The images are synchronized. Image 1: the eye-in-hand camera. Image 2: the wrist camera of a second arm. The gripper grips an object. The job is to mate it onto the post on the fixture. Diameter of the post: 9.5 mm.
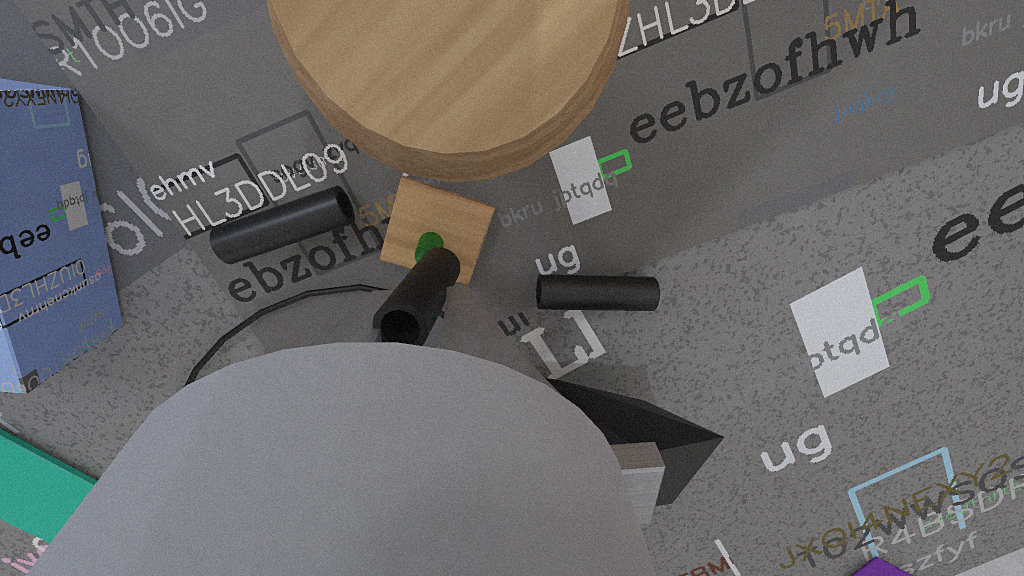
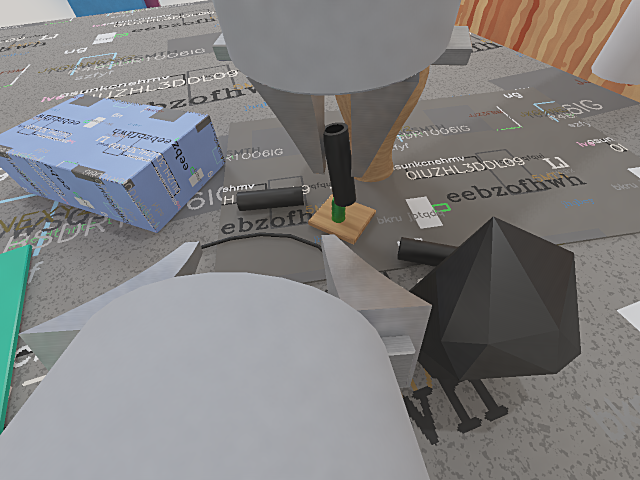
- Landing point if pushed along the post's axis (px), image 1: (440, 265)
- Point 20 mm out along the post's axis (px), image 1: (421, 284)
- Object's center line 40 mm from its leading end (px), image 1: (407, 316)
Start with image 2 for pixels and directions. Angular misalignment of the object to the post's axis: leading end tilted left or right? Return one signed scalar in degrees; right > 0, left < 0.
8.2
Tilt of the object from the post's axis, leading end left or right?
Right
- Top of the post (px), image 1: (427, 260)
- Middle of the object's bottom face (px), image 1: (440, 266)
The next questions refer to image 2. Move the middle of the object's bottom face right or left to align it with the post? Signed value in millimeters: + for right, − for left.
-4
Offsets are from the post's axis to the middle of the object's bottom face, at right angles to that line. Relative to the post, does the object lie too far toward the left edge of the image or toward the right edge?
It lies too far toward the right edge.
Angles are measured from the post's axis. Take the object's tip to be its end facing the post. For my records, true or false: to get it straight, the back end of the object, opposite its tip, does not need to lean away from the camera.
True
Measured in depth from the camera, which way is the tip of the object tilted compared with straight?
Toward the camera
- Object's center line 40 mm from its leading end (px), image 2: (336, 140)
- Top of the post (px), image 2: (338, 198)
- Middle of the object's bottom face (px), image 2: (345, 200)
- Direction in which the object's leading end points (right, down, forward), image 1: [0.08, -0.36, 0.93]
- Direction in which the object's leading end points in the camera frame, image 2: [0.19, 0.70, 0.69]
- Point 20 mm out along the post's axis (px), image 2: (338, 173)
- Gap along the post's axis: 1 mm
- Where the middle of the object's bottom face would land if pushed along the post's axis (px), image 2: (345, 201)
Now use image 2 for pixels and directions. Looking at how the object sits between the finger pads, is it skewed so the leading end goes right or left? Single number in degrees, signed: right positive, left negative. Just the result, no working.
8.7
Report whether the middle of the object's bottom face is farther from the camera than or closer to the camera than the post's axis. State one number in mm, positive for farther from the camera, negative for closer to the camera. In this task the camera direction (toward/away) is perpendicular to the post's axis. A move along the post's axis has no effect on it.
-3
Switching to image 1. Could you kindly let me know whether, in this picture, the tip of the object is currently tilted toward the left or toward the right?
The tip is tilted toward the right.
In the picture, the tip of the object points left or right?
right
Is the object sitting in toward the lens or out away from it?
out
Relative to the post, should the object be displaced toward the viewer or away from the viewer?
Toward the viewer
